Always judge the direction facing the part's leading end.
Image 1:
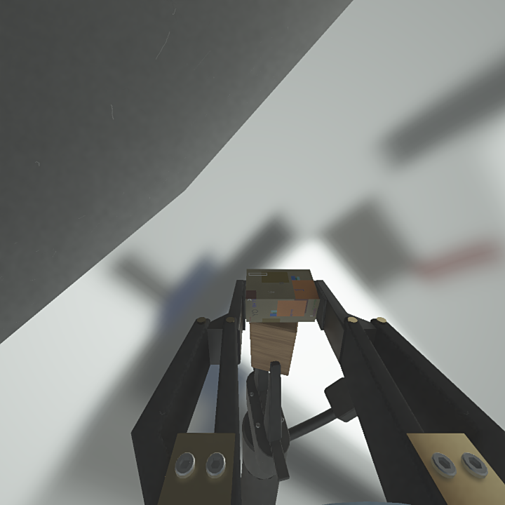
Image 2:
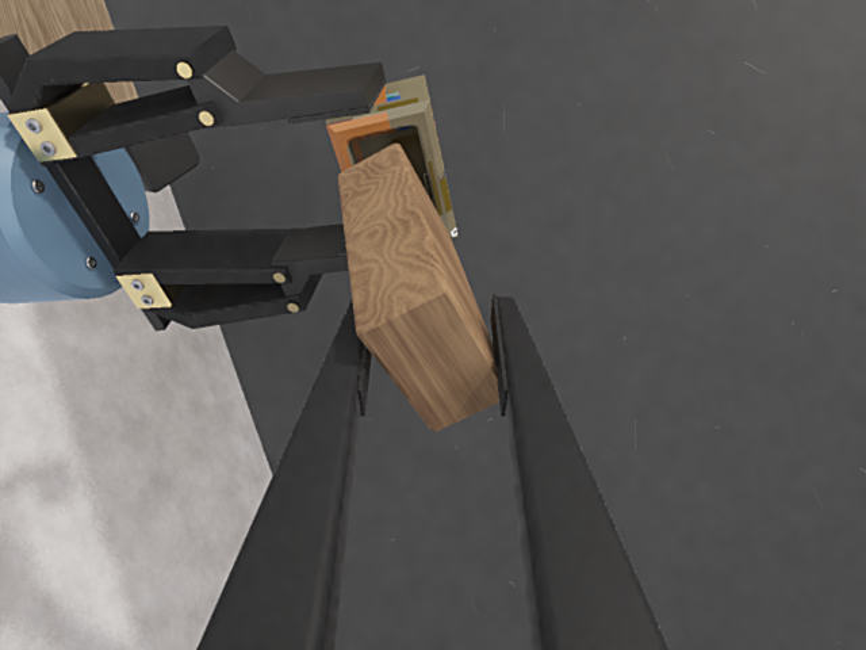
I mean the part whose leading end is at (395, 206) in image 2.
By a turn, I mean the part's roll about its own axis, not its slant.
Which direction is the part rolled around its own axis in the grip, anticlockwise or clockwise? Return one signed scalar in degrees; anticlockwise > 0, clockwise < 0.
-26
